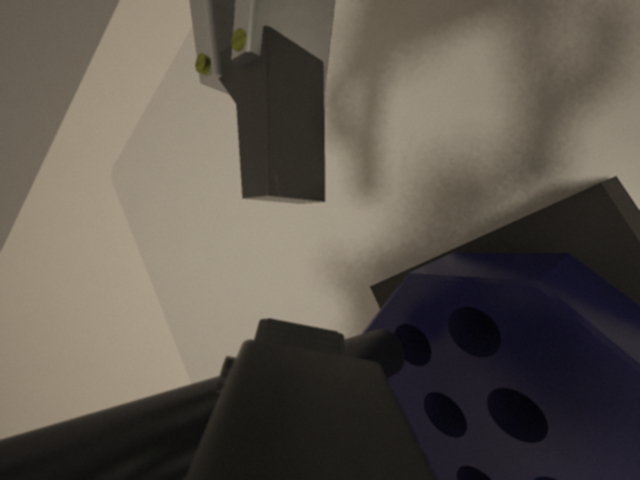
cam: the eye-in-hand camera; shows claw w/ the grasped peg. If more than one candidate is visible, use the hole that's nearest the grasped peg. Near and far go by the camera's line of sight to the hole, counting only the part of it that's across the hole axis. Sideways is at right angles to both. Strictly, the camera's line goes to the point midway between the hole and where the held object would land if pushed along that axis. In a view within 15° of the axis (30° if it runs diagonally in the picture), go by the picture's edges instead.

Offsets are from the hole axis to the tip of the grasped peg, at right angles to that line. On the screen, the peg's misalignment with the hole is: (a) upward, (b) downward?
(a) upward
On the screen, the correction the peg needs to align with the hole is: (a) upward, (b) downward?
(b) downward
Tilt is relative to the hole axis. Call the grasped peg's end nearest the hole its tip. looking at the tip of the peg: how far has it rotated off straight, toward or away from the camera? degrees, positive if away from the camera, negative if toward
+11°
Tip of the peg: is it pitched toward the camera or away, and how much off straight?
Away, 11°
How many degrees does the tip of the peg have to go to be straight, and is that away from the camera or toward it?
11°, toward the camera
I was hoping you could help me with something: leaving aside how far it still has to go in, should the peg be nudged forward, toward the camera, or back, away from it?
forward
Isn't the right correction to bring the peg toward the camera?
Yes
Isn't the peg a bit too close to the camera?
No
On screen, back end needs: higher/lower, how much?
Lower, 7°
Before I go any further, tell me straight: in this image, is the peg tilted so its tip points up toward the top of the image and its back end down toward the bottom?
No
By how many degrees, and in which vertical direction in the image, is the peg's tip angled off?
7° down
